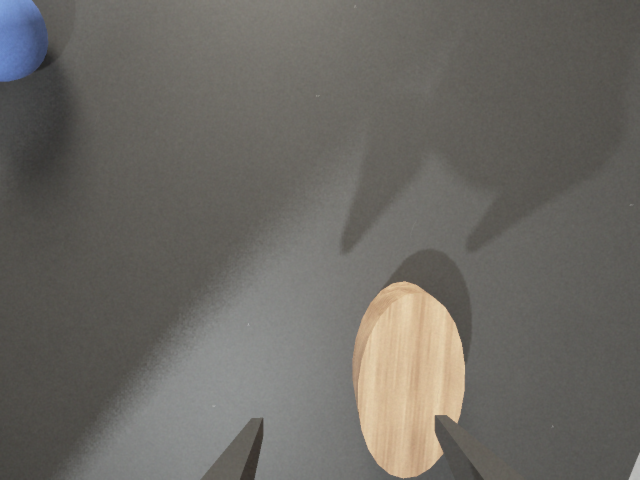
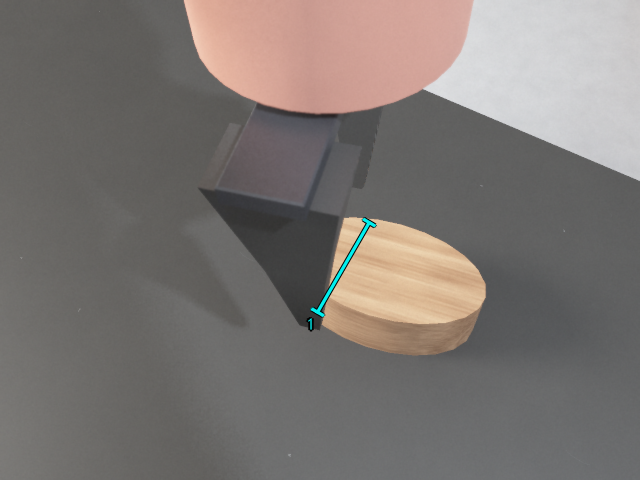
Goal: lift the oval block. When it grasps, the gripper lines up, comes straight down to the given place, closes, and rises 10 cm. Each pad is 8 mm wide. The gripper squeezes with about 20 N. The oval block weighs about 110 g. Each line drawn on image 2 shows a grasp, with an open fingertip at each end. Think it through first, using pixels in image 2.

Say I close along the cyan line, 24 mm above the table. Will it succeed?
Open fingertips: (317, 312) and (369, 222)
Way in: clear.
The fingers overlap it by 14 mm from their tips.
Width at the pads: 54 mm
Once gripped, the pads press on it about 15° from head-on.
Weight: about 110 g
Center of mass: (383, 285), 24 mm horizontally from the middle of where it's gripped
The pads can hold that.
Answer: Yes
